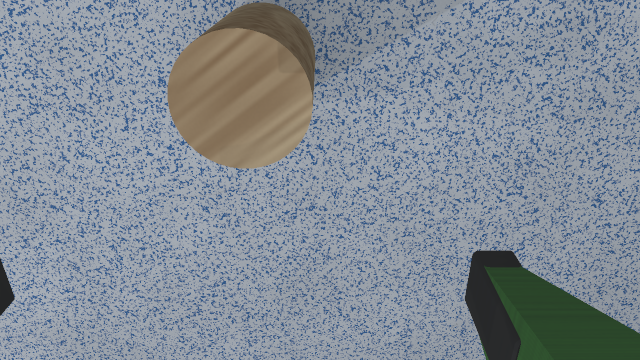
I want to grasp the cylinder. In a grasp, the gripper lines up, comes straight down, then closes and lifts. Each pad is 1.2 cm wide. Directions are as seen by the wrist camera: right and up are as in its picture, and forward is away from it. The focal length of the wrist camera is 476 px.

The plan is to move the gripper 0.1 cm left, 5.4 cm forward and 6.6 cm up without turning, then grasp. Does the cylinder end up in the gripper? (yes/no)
yes

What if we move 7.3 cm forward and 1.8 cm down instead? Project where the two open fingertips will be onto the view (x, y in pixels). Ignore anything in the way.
(133, 282) and (408, 283)

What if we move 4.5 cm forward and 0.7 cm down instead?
(98, 270) and (425, 271)
